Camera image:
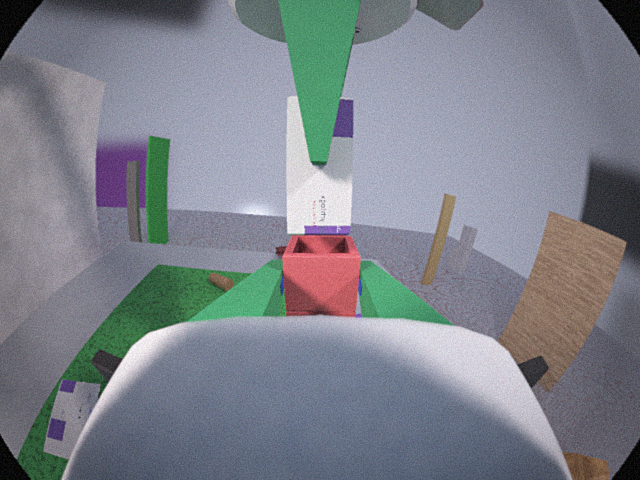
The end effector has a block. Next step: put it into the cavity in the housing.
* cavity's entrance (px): [321, 244]
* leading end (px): [317, 228]
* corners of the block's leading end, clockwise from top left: [294, 223], [339, 223], [346, 235], [290, 235]
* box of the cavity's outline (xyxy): [292, 236, 350, 253]
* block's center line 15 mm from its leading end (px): [318, 192]
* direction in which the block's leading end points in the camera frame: [-0.01, 0.95, 0.32]
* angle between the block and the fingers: 0°
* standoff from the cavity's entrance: 9.1 mm
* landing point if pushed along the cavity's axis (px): [317, 249]
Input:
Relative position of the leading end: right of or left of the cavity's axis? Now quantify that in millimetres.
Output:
1.7 mm left
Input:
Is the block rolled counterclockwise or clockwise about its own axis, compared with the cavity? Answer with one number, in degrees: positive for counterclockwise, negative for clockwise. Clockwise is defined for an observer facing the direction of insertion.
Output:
3
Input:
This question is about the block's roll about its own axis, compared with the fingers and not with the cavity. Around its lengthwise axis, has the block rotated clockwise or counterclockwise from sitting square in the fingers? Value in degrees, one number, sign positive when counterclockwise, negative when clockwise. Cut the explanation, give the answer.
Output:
4
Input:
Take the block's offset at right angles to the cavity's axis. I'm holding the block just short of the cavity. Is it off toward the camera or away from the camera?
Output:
It's off toward the camera.
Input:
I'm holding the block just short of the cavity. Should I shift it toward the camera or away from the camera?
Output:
I should shift it away from the camera.
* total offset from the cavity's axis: 7.2 mm
